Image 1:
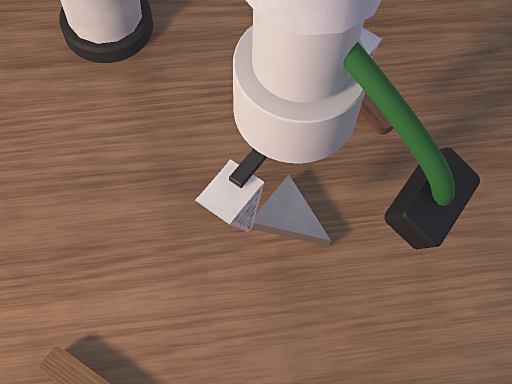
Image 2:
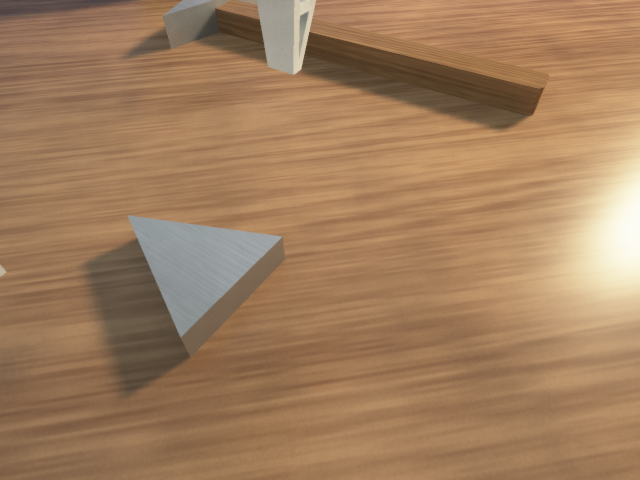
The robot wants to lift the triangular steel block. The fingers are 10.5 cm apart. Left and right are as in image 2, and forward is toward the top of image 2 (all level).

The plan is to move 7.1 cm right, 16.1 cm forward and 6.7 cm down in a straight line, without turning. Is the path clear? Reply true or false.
false
